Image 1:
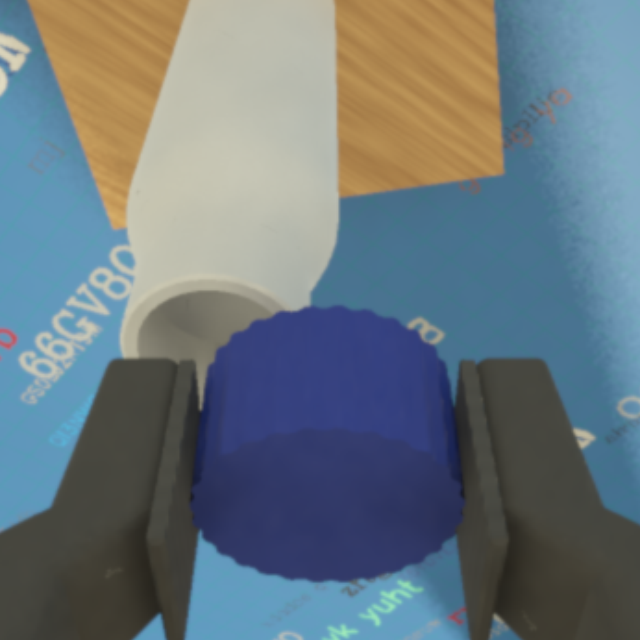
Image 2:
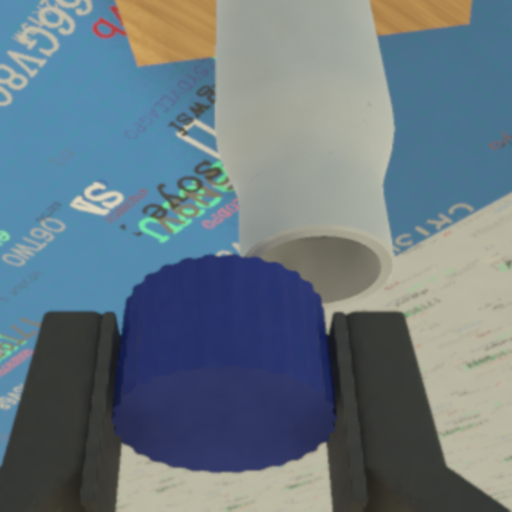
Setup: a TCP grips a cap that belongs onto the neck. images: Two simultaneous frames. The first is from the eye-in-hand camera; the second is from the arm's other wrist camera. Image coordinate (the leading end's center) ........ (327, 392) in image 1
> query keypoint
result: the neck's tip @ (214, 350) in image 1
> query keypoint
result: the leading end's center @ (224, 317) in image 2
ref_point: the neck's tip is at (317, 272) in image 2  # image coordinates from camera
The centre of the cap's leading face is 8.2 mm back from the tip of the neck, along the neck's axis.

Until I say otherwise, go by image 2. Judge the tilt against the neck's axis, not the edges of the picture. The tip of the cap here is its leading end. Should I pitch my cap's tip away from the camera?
No.

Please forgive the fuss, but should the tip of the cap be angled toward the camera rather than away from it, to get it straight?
Yes

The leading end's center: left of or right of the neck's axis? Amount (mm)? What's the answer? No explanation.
15.5 mm left
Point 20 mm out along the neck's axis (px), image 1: (198, 462)
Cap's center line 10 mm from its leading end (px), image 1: (327, 455)
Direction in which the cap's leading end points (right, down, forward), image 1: [0.00, -0.68, 0.73]
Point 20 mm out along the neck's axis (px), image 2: (328, 387)
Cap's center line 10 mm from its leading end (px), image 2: (224, 373)
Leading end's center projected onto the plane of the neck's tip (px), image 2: (224, 272)
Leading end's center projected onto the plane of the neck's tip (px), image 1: (327, 350)
